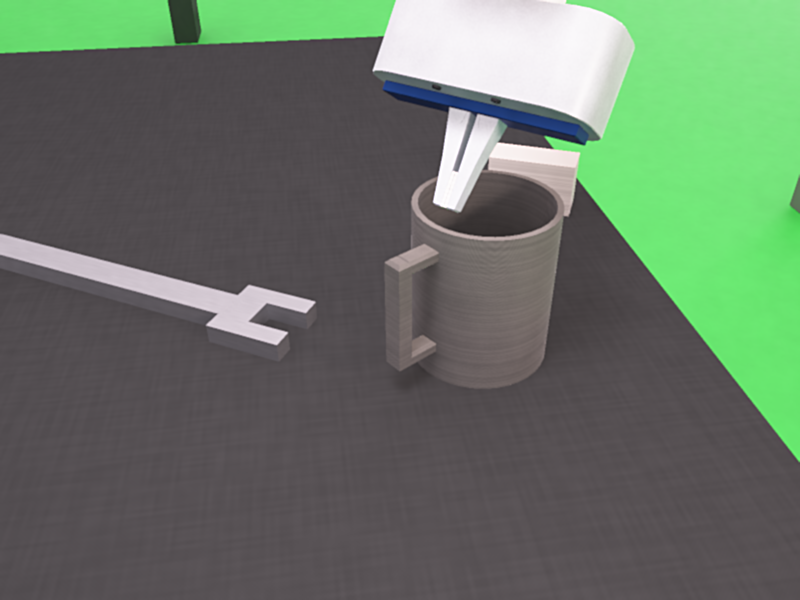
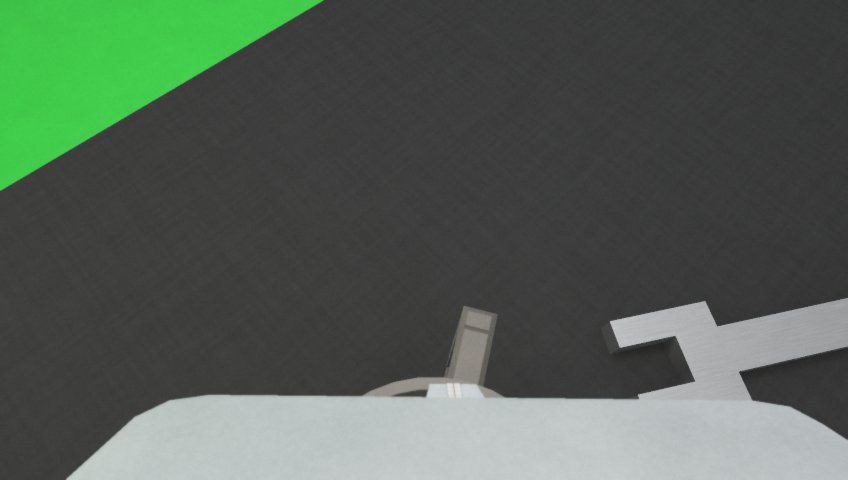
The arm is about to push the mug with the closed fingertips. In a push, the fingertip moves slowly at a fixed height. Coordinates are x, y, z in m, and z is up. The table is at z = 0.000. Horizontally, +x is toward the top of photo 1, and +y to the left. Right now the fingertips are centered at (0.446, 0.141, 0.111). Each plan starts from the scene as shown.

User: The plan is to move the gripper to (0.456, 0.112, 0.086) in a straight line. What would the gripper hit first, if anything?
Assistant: Nothing

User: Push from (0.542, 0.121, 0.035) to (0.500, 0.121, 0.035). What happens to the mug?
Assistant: It slides along with almost no turn.

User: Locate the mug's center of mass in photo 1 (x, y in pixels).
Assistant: (474, 291)

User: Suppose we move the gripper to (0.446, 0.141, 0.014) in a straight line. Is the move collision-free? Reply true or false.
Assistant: false

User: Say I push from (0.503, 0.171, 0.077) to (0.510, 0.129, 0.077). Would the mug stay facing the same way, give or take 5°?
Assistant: No.

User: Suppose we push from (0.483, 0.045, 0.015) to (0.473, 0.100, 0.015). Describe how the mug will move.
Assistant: It slides along with almost no turn.
